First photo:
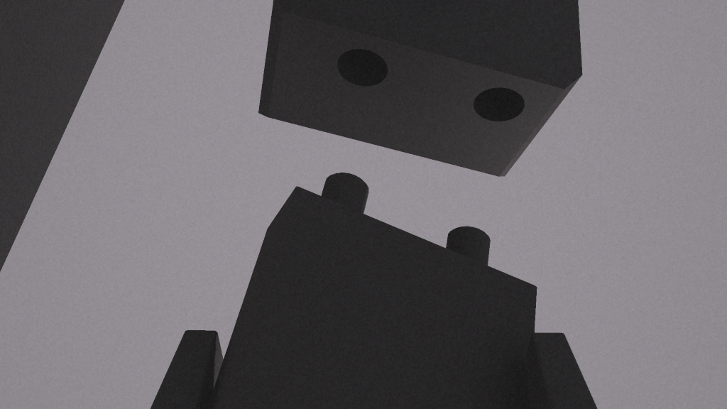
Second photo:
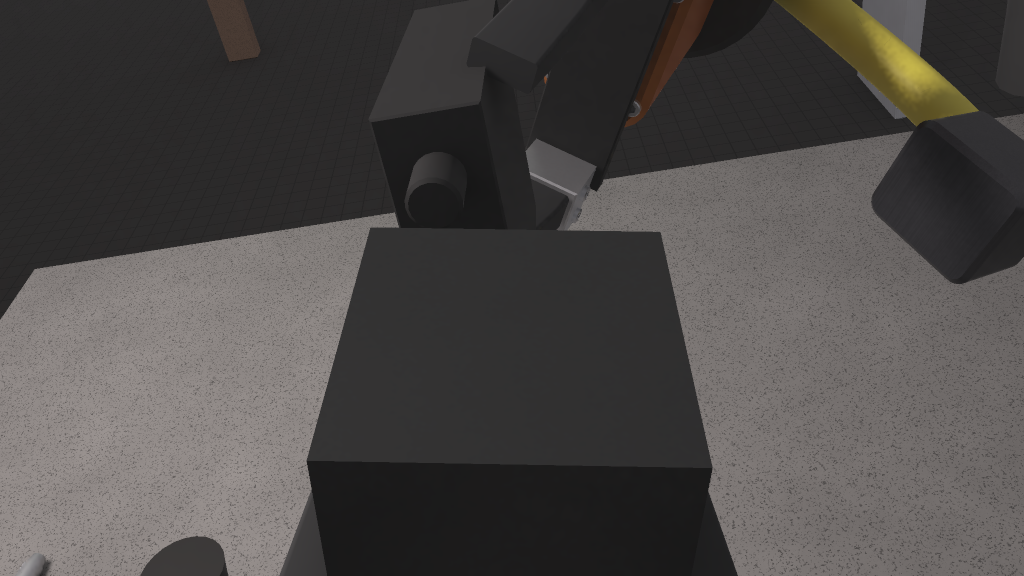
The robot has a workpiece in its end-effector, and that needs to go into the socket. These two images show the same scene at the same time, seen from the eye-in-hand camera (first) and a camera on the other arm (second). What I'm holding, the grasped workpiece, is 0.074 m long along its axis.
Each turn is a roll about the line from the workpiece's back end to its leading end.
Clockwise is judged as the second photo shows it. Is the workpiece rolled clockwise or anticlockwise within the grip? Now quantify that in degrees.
25 deg anticlockwise

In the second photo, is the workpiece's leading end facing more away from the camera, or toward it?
Toward

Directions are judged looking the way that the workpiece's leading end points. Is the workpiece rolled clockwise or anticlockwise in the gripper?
Clockwise
